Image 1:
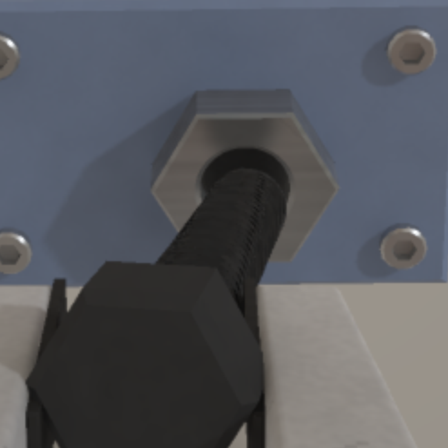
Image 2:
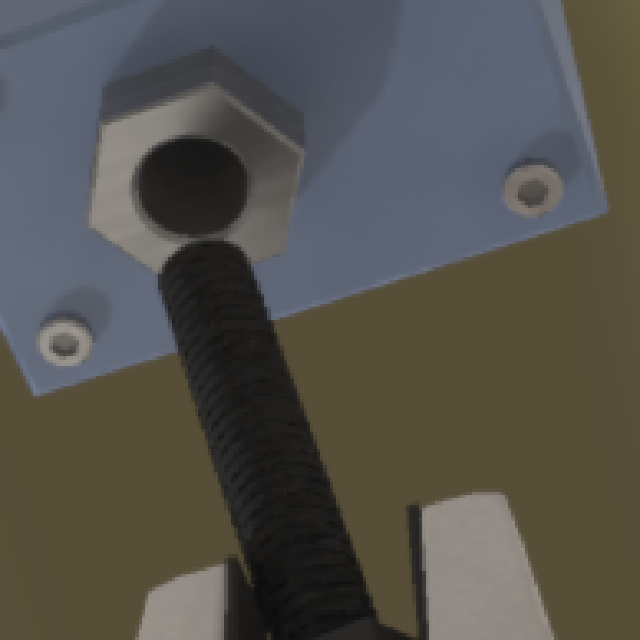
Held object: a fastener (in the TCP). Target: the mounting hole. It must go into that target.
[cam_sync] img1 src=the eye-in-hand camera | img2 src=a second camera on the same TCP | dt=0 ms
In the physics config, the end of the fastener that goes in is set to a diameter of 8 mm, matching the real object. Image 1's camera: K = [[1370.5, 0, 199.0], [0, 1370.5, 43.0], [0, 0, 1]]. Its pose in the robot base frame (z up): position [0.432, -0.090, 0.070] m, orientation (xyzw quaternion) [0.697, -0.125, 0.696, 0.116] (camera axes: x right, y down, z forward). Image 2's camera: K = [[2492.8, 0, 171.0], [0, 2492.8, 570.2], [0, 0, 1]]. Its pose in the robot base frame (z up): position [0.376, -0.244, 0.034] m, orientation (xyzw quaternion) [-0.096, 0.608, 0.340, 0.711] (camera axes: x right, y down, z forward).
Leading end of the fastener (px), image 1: (247, 207)
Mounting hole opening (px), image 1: (245, 191)
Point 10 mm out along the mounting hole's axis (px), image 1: (248, 235)
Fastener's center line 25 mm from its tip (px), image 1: (208, 275)
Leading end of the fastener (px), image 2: (203, 273)
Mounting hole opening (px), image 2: (193, 190)
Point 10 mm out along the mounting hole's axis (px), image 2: (190, 250)
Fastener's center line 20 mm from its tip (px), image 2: (259, 440)
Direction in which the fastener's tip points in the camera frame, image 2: [-0.21, -0.71, 0.67]
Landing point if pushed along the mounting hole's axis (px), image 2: (205, 218)
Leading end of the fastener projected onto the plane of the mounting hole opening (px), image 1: (244, 166)
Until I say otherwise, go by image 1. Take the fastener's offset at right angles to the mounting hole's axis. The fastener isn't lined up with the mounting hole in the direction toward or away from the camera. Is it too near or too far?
Too near
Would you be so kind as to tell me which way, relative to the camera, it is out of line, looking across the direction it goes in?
Toward the camera
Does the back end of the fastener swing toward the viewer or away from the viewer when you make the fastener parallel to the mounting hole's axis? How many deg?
Away, 15°
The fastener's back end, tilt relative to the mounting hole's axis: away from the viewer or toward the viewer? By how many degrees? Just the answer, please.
Toward, 15°
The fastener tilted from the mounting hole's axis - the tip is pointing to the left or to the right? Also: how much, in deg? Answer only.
Right, 8°
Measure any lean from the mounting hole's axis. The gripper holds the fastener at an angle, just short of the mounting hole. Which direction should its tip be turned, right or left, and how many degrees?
Left, 8 degrees
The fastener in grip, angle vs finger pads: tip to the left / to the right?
Right
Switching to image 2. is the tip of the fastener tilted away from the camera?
no
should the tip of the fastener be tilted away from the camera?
yes
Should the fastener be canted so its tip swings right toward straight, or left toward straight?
Right
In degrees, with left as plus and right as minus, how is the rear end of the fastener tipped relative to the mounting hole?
-14°
